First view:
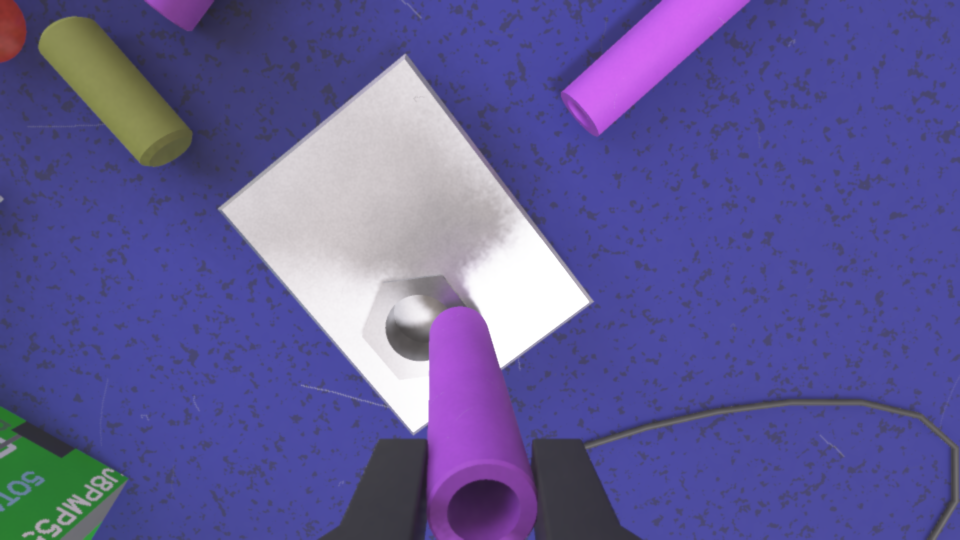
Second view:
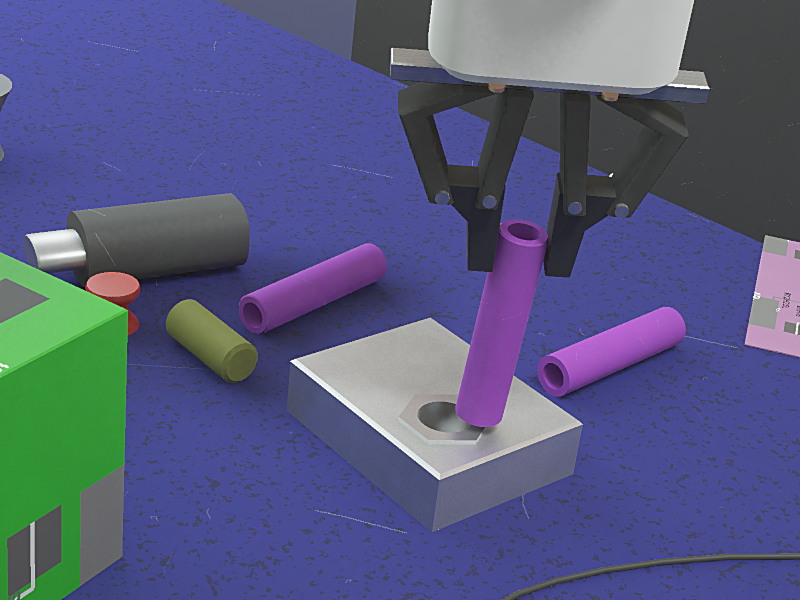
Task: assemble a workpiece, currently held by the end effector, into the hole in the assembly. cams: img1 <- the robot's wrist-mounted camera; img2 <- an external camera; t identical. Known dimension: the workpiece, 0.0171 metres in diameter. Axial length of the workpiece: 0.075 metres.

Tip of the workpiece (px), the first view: (459, 335)
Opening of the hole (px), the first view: (419, 328)
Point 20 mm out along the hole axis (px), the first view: (412, 350)
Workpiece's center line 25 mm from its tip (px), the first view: (464, 372)
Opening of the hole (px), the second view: (445, 416)
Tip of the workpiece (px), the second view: (478, 412)
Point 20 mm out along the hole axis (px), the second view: (452, 368)
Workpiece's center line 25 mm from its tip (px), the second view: (493, 354)
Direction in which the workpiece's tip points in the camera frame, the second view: [-0.17, 0.83, 0.53]
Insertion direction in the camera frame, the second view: [-0.10, 0.87, 0.48]
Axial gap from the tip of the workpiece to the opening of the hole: 3.7 mm
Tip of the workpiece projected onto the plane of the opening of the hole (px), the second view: (477, 420)
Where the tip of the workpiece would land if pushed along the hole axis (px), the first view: (459, 331)
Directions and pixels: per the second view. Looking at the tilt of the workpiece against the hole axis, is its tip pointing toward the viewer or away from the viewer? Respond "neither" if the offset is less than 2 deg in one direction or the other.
Away
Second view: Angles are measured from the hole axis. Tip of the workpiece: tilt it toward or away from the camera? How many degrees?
Toward, 3°
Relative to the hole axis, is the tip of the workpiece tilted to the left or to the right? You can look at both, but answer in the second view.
Left
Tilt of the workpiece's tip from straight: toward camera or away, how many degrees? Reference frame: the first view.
Toward, 3°
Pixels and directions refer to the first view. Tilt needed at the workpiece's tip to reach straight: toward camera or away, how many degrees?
Away, 3°
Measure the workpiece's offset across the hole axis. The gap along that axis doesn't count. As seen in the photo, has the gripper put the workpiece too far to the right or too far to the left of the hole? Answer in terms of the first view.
It has put it too far to the right.
